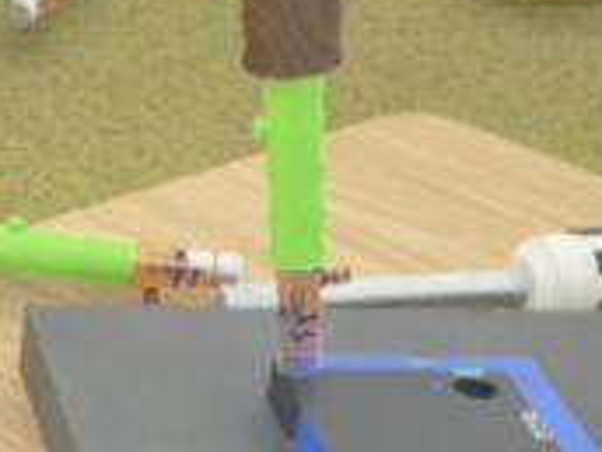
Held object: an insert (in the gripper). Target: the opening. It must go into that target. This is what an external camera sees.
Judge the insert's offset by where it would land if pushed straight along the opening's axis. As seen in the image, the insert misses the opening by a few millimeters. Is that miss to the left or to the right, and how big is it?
To the left, 25.7 mm
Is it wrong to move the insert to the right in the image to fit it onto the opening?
No
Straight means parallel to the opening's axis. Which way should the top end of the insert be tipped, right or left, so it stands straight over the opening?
It should be tipped right.
